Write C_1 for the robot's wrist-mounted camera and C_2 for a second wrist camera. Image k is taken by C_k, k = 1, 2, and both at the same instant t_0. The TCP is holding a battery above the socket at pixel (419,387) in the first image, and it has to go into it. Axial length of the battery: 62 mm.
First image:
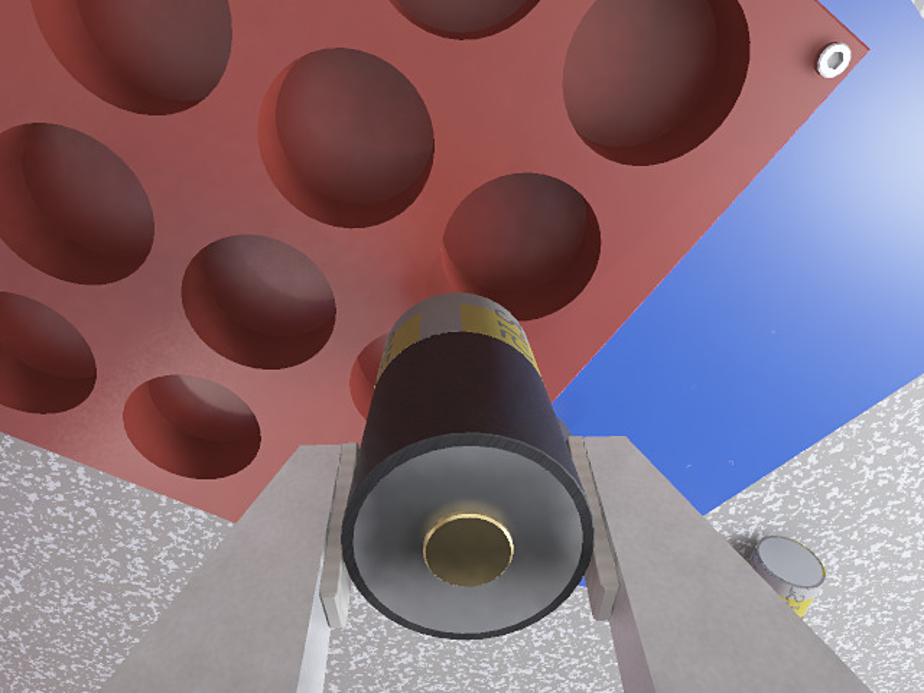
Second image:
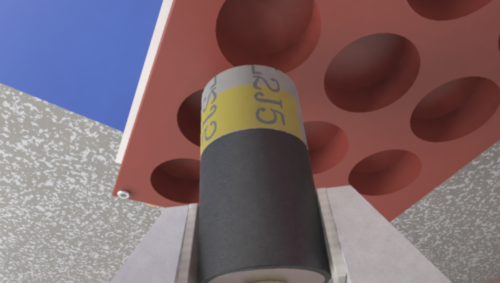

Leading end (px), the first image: (456, 363)
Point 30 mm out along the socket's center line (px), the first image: (416, 468)
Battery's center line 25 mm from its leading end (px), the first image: (459, 415)
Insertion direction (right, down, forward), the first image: [-0.01, -0.52, 0.85]
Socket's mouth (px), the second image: (268, 32)
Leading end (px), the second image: (249, 99)
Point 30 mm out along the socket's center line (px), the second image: (276, 84)
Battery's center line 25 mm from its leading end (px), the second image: (254, 161)
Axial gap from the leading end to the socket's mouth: 14 mm
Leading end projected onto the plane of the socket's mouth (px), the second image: (248, 76)
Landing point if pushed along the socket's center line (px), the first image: (455, 331)

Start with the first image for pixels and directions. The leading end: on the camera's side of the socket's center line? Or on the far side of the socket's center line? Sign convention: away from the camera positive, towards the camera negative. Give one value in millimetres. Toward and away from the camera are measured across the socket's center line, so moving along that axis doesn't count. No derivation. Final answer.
-17

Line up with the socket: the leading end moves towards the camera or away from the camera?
Away

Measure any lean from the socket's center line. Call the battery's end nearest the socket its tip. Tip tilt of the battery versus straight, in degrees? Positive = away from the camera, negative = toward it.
+10°

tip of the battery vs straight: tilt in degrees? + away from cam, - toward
+10°

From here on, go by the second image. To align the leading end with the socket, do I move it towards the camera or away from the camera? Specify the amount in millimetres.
Towards, 17 mm
